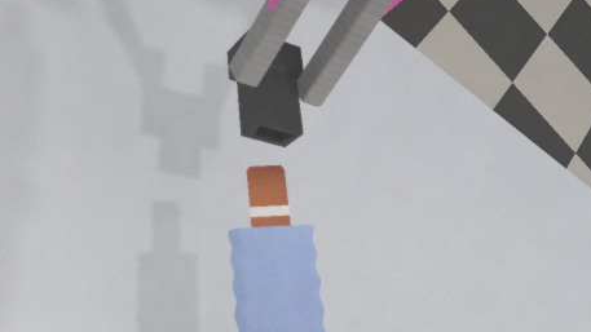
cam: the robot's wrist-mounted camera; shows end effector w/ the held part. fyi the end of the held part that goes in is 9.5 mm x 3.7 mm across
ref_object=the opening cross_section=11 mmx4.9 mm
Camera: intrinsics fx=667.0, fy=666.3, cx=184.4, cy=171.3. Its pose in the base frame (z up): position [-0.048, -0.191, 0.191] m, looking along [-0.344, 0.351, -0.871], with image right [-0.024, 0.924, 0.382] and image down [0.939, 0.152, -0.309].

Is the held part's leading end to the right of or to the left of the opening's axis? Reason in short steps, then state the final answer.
Tip at (264, 168), opening at (272, 135)
Gap along the axis ≈ 10.7 mm
Pushed straight in, it lands at (260, 131)
Its miss has a component of 10.8 px left
Scale that way ≈ 3.88 px/mm
Offset = 10.8 / 3.88 = 2.8 mm
So: Left

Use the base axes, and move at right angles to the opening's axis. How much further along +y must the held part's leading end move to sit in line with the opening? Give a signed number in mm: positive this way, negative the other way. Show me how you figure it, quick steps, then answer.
Move right ≈ 2.8 mm, along [-0.07, 0.85, 0.52]
Move to the far side ≈ 2.6 mm, along [0.11, 0.52, -0.85]
y: 2.8 × 0.85 + 2.6 × 0.52 = 3.7 mm
So: 3.7

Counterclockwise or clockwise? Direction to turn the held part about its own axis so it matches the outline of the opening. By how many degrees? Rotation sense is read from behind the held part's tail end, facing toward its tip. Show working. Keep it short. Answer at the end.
Across its tip, its midline runs from (248, 168) to (279, 167)
Matched to the opening, that would run from (251, 165) to (276, 170)
So it's rolled about 30° counterclockwise
So: 30° clockwise

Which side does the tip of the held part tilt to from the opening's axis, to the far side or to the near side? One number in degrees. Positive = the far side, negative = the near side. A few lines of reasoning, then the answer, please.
Tip at (264, 168)
30 mm back along its center line: (276, 286)
If it were straight, that would be at (274, 283)
The difference has a component of 3.7 px to the far side
At about 1.27 px/mm, that's 3.7 / 1.27 = 2.9 mm
Its tail end leans asin(2.9 / 30) = 6° that way, so its tip points to the near side
So: -6

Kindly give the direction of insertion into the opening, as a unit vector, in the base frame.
[-0.99, 0.00, -0.13]

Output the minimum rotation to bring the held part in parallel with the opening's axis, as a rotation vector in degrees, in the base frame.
[0, -4, -3]

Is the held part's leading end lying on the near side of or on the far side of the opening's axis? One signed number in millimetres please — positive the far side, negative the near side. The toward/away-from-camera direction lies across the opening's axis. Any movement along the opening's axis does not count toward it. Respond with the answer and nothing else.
-2.6
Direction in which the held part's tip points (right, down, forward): [-0.05, -0.93, 0.37]
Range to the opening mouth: 17.6 cm
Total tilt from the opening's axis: 6°
